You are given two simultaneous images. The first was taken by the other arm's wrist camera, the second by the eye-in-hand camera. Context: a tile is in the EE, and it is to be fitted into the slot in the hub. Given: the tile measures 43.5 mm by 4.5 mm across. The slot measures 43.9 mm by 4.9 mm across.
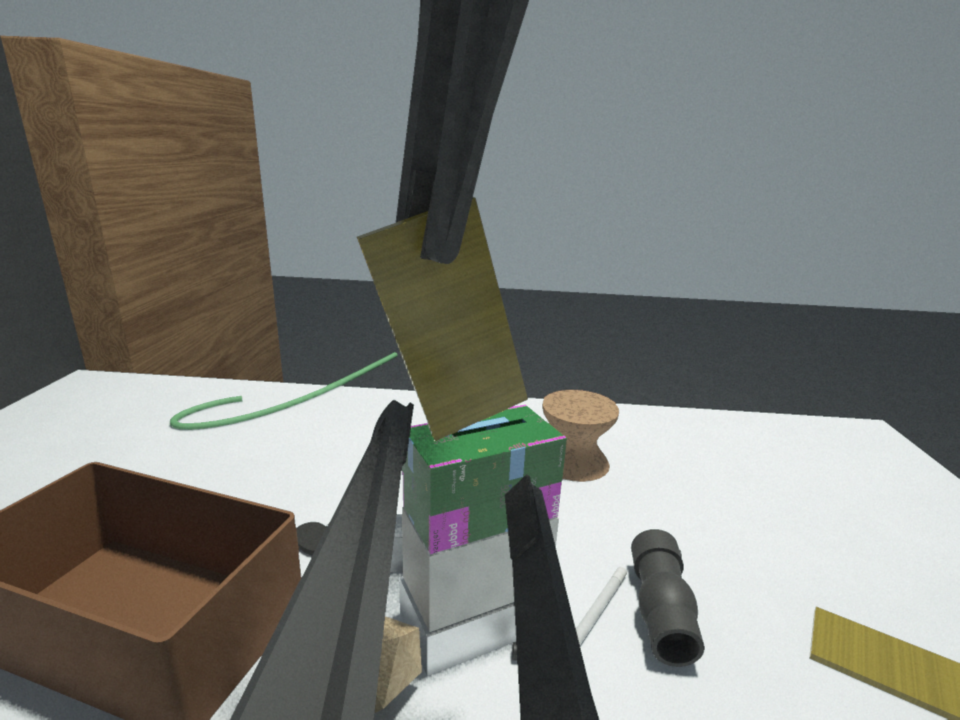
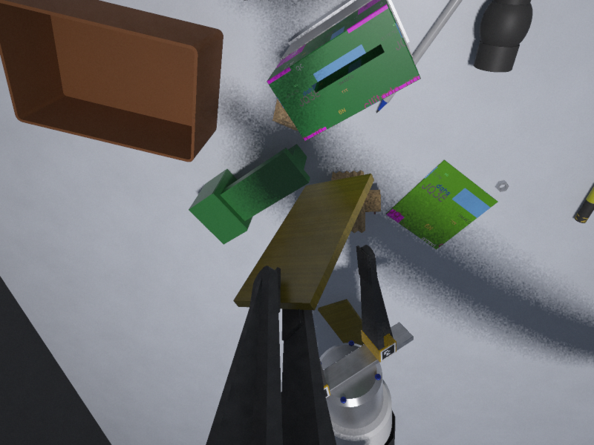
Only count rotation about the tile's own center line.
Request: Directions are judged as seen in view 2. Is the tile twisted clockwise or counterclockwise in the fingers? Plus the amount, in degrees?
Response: clockwise, 22 degrees
